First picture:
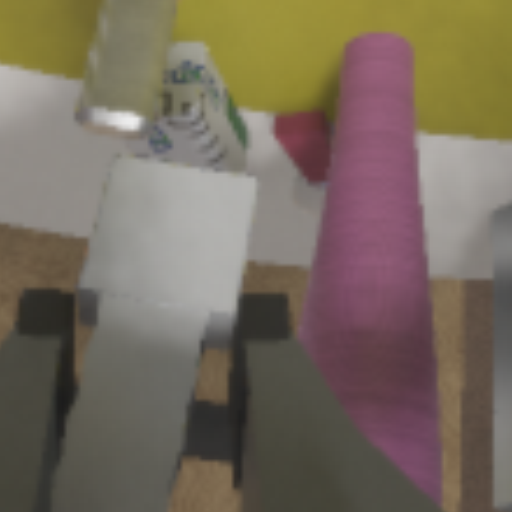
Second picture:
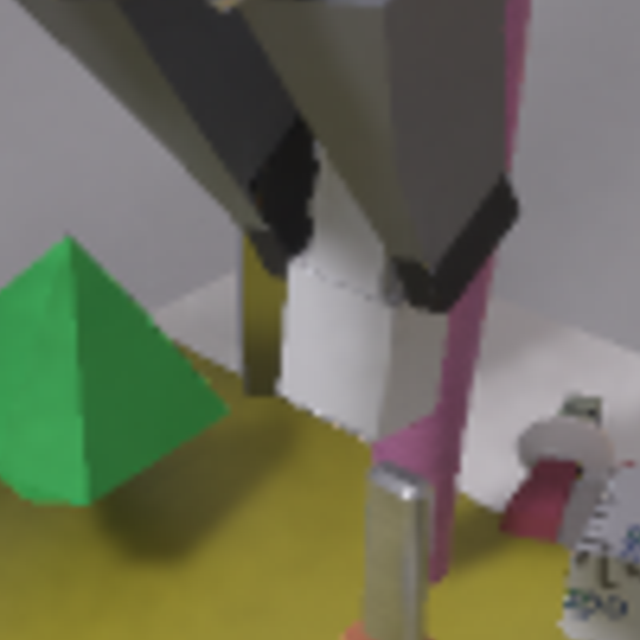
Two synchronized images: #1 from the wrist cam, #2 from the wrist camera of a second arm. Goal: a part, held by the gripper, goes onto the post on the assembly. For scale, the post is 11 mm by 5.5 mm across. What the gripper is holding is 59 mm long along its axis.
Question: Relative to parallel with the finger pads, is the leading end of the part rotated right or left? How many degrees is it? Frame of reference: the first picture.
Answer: Right, 10.0°
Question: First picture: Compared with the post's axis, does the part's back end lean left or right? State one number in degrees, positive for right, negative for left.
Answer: -2.3
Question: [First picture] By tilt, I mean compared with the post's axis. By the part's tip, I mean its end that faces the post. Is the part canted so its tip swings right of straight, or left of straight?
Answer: Right
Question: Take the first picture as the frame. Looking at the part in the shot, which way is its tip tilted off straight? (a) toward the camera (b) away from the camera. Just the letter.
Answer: a
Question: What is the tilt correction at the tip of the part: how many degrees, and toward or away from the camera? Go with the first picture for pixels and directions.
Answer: 3.9° away from the camera
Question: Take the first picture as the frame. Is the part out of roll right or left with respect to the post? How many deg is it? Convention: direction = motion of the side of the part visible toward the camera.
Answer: Left, 4.1°
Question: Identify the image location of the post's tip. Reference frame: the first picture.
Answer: [112, 131]
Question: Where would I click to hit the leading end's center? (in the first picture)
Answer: [184, 188]
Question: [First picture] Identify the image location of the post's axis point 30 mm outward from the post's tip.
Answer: [68, 324]
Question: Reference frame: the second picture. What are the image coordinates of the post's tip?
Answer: [401, 473]
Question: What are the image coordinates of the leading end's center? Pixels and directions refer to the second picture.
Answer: [356, 402]
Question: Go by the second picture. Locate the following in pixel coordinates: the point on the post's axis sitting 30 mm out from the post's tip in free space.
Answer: [411, 272]
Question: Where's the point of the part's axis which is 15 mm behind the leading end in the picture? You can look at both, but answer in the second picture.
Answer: [368, 303]
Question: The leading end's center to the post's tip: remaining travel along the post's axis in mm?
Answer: 6 mm
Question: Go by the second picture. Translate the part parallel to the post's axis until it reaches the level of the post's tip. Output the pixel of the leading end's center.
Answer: [355, 440]
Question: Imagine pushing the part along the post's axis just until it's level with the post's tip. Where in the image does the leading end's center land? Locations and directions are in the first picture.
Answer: [190, 151]
